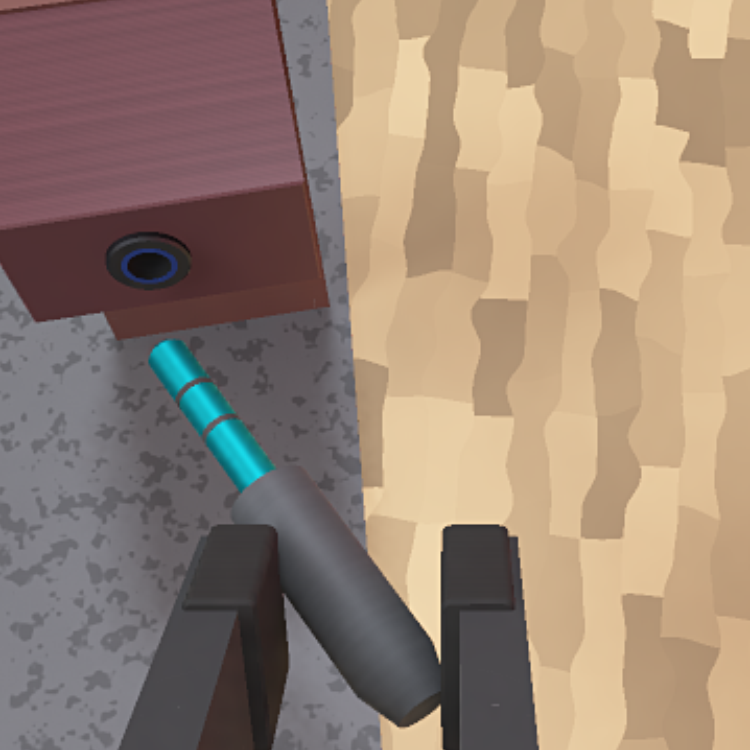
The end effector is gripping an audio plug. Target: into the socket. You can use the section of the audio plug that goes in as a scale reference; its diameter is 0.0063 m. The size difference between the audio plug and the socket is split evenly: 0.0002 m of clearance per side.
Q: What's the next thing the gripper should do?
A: Tilt the audio plug's rear end 24° to the left and 6° away from the viewer, pivoting on its leading end. Move the audio plug 1 mm to the left and 2 mm toward the viewer. Then guide it straight in.
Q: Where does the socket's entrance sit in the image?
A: x=149, y=266
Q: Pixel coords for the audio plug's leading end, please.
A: x=164, y=350
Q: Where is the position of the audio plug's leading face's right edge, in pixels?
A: x=177, y=344
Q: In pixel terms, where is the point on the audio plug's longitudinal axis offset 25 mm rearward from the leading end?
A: x=251, y=470
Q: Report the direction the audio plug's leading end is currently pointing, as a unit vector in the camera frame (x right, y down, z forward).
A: [-0.58, -0.77, 0.26]
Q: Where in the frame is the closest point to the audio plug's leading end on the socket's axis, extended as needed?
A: x=159, y=341
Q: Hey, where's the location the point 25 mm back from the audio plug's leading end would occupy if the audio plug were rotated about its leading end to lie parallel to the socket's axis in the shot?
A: x=183, y=498
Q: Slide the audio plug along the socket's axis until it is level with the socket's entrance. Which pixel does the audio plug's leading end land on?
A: x=154, y=275
